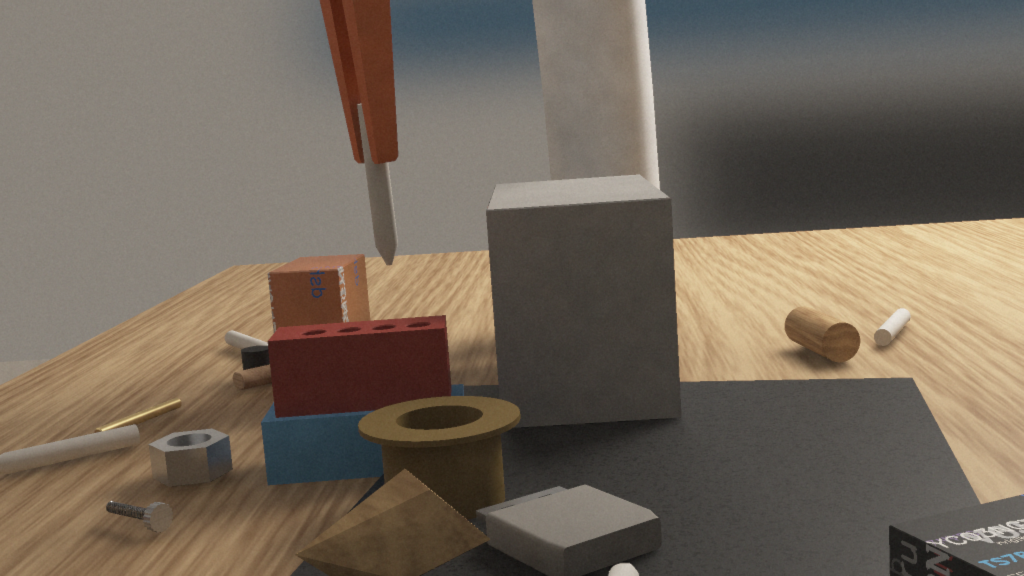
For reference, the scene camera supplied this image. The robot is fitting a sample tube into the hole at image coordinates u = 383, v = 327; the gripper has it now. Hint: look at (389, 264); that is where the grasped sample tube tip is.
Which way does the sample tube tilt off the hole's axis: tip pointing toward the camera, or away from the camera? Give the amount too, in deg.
away, 4°
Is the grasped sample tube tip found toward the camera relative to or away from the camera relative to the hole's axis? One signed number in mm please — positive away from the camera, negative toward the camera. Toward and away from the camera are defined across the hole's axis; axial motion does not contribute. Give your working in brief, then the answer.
Tip at (389, 264), hole at (383, 327)
Gap along the axis ≈ 22.9 mm
Pushed straight in, it lands at (394, 325)
Its miss has a component of 0.9 px away from the camera
Scale that way ≈ 0.5 px/mm
Offset = 0.9 / 0.5 = 1.8 mm
Answer: 1.8
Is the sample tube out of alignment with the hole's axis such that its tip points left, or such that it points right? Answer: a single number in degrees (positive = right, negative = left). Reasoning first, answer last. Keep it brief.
Tip at (389, 264)
30 mm back along its center line: (379, 184)
If it were straight, that would be at (382, 183)
The difference has a component of 3.2 px left
At about 2.76 px/mm, that's 3.2 / 2.76 = 1.2 mm
Its back end leans asin(1.2 / 30) = 2° that way, so its tip points right
Answer: 2
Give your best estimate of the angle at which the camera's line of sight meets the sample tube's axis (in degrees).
78°
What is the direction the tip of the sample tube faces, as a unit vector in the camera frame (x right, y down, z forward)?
[0.10, 0.97, 0.23]
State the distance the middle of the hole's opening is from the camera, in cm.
44.2 cm
